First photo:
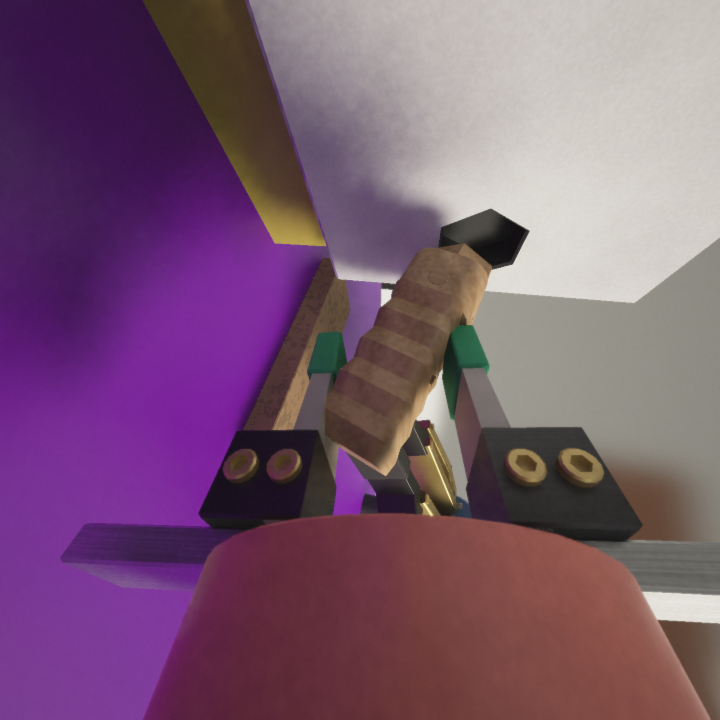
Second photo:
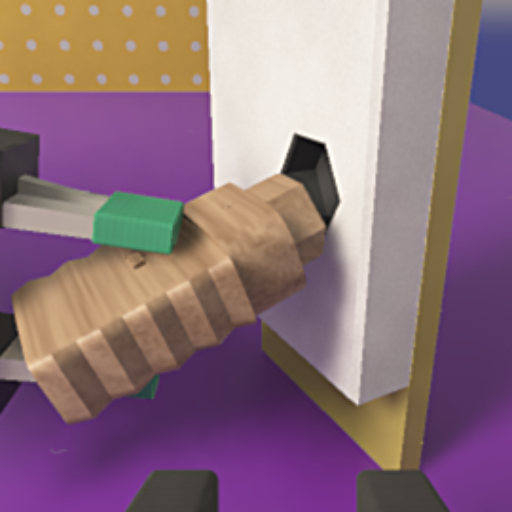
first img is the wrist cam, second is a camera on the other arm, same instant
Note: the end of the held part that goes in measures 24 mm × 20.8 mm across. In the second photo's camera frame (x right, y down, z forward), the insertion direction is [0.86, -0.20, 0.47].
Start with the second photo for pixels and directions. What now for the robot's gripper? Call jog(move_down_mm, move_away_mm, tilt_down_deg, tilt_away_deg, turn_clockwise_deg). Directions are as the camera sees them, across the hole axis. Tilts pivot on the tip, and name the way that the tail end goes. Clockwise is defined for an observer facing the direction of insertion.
jog(-6.5, 3.3, -17, -9, 1)
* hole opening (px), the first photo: (478, 246)
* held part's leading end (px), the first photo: (459, 269)
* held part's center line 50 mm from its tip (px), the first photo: (390, 389)
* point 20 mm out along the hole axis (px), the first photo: (474, 297)
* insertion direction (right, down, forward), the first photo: [0.20, -0.92, 0.35]
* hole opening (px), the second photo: (308, 186)
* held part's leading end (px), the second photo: (302, 212)
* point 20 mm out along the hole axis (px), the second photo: (240, 197)
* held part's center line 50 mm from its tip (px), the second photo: (124, 308)
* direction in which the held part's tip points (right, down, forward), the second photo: [0.83, -0.47, 0.28]
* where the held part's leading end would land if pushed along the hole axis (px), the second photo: (318, 209)
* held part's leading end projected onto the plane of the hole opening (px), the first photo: (460, 257)
